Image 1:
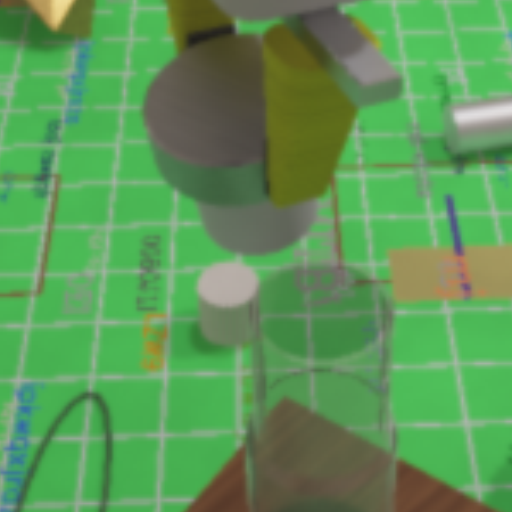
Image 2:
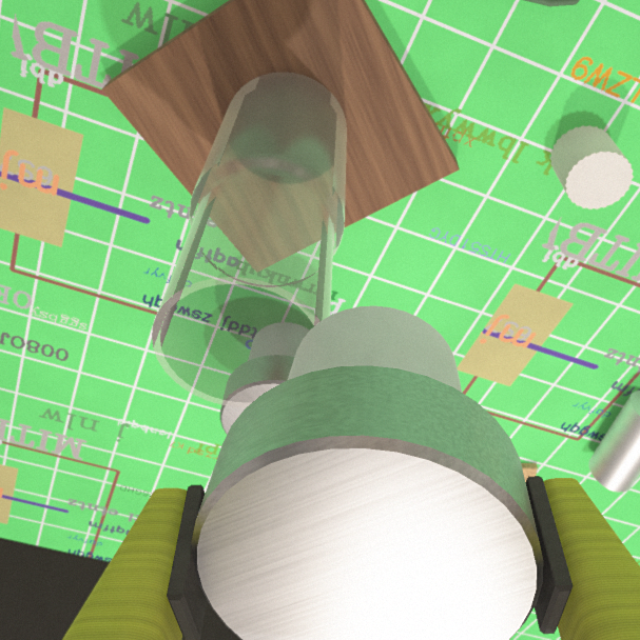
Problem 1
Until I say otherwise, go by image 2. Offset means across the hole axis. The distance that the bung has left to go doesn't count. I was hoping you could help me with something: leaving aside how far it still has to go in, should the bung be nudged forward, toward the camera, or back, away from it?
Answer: back

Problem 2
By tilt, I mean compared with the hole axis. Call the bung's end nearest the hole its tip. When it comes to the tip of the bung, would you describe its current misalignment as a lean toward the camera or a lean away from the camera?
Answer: Away

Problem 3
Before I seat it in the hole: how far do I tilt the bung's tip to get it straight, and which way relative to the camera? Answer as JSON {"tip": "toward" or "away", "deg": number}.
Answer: {"tip": "toward", "deg": 8.2}

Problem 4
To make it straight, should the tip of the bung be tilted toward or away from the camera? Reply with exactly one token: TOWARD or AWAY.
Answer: TOWARD

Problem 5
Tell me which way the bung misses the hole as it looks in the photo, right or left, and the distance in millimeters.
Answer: Right, 26.7 millimeters

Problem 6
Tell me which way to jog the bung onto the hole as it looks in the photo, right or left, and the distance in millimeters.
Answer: Left, 26.7 millimeters

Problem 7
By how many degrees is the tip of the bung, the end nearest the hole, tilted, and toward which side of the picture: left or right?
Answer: 4.4° to the right

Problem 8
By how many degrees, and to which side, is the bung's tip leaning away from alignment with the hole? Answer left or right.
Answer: 4.4 degrees, right

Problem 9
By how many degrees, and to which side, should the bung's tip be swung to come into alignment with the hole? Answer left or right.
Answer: 4.4 degrees, left
